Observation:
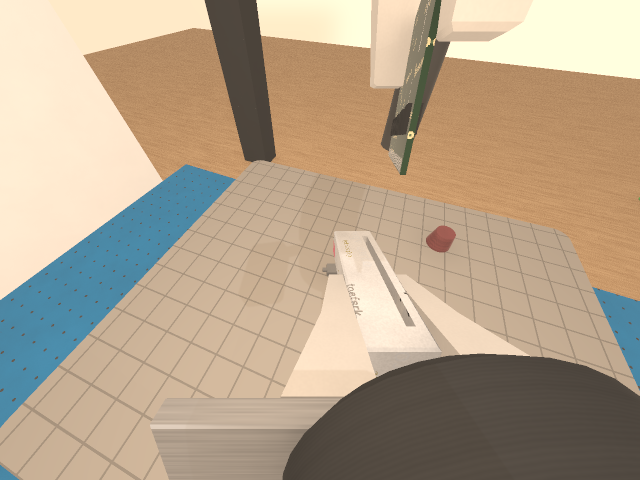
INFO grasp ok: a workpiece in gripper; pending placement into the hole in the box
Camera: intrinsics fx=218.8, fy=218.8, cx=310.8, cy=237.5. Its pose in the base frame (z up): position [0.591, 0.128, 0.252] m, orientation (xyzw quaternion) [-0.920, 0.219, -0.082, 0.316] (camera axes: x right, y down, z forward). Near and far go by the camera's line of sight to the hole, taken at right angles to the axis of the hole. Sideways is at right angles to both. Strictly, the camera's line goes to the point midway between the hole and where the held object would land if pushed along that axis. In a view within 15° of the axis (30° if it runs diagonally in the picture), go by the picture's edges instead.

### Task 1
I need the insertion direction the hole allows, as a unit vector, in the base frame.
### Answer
[-0.19, -0.40, -0.90]
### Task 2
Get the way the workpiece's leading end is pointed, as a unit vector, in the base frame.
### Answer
[-0.23, -0.38, -0.89]
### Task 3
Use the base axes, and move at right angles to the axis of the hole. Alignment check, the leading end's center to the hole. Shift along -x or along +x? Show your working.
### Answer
Move right ≈ 1.4 mm, along [0.69, -0.70, 0.16]
Move farther from the camera ≈ -3.3 mm, along [0.69, 0.59, -0.41]
x: 1.4 × 0.69 + -3.3 × 0.69 = -1.3 mm
Final answer: -x
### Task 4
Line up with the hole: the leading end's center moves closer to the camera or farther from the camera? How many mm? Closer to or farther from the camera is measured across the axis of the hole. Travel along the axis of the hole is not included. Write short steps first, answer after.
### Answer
Leading end at [393, 161], hole at [380, 267]
Gap along the axis ≈ 49.6 mm
Pushed straight in, it lands at [378, 263]
Its miss has a component of 3.4 px farther from the camera
Scale that way ≈ 1.02 px/mm
Offset = 3.4 / 1.02 = 3.3 mm
Final answer: Closer, 3.3 mm
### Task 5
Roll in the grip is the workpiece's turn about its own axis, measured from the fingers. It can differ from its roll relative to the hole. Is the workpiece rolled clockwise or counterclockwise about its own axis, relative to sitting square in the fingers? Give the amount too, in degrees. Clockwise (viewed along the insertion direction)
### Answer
Clockwise, 15°
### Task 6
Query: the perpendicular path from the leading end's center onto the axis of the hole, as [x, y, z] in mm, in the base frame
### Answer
[-1.3, -3.0, 1.6]
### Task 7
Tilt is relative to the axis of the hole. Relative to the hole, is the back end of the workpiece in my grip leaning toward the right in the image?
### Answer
Yes
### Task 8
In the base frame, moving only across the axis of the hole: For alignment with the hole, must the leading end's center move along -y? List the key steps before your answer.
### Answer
Move right ≈ 1.4 mm, along [0.69, -0.70, 0.16]
Move farther from the camera ≈ -3.3 mm, along [0.69, 0.59, -0.41]
y: 1.4 × -0.7 + -3.3 × 0.59 = -2.9 mm
Final answer: Yes
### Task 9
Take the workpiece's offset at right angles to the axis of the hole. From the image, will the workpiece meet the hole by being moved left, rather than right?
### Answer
No
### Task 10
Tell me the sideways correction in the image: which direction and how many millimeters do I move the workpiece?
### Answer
Right, 1.4 mm
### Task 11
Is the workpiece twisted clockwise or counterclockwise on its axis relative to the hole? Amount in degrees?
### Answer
Clockwise, 15°
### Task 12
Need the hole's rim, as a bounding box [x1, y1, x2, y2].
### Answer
[361, 236, 415, 326]
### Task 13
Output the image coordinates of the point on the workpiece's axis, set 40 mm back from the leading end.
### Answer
[417, 37]
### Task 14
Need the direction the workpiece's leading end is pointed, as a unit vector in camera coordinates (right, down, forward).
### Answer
[-0.04, 0.90, 0.43]
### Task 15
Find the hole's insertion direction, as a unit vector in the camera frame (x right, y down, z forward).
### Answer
[0.00, 0.90, 0.43]
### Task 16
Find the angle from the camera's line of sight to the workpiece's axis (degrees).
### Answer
85°
